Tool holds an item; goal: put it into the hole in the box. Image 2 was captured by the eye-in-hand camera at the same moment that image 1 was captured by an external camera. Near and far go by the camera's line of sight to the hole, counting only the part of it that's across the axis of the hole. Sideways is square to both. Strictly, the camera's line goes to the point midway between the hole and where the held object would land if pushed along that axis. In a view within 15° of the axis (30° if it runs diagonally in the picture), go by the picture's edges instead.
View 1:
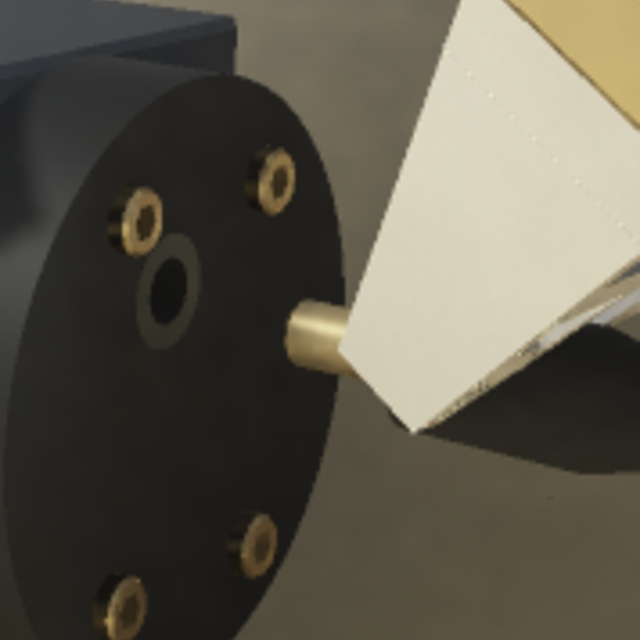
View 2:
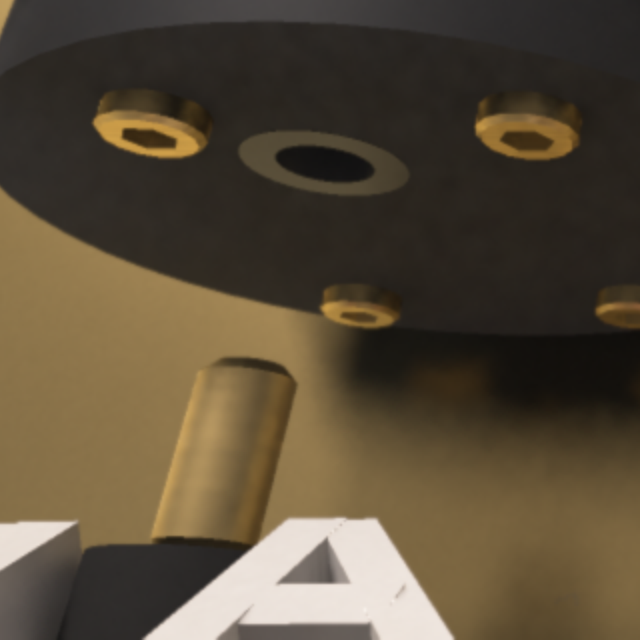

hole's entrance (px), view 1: (168, 291)
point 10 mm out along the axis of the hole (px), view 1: (272, 314)
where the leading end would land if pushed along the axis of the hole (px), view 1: (157, 299)
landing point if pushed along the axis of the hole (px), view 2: (301, 166)
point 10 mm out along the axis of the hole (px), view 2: (289, 314)
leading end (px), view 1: (294, 330)

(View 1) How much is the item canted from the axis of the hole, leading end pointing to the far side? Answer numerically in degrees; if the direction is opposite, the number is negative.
1
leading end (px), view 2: (252, 365)
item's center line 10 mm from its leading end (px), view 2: (205, 540)

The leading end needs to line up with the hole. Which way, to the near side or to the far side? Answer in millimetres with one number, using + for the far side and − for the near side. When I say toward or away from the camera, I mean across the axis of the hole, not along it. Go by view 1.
1.5

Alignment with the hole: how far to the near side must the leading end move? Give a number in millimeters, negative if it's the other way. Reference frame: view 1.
-1.5
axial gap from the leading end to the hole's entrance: 13.0 mm
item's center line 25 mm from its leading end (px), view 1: (591, 399)
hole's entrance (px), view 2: (325, 163)

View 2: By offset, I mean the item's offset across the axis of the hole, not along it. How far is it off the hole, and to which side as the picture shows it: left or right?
1.3 mm to the left

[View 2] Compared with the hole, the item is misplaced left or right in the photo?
Left
